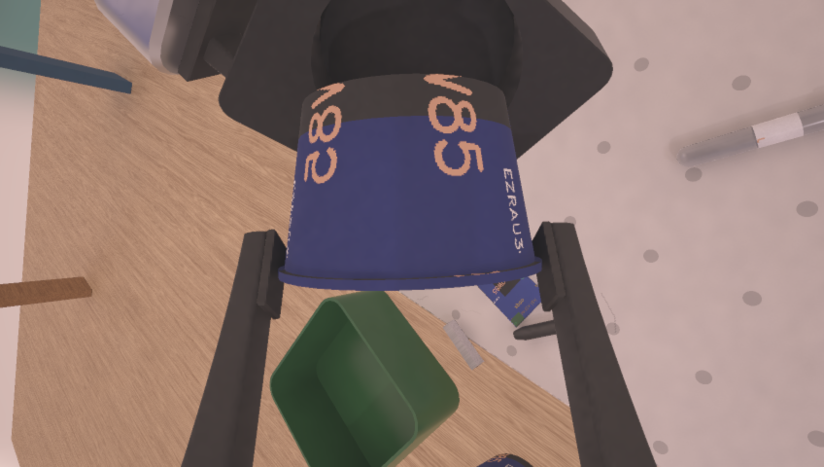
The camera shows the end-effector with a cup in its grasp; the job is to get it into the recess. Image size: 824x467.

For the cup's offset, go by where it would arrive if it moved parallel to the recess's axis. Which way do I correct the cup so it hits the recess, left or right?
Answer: right
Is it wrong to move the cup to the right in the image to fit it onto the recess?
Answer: No
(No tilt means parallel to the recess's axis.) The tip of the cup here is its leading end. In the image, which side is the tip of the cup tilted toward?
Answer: Left
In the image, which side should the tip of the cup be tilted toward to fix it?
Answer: Right
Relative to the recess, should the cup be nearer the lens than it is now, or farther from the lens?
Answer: Farther
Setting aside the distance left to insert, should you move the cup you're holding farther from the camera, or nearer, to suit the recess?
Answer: Farther
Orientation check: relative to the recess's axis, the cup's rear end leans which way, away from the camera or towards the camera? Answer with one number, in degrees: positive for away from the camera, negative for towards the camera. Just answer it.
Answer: 42
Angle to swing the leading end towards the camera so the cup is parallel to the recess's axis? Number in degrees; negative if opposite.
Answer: -42
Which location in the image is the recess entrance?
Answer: (416,76)
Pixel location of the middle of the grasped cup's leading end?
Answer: (403,107)
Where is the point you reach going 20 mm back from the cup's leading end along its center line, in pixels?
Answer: (406,185)
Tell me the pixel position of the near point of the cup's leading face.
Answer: (409,73)
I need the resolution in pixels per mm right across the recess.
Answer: 3.4
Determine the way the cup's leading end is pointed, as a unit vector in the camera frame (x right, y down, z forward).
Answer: [-0.04, -1.00, -0.04]
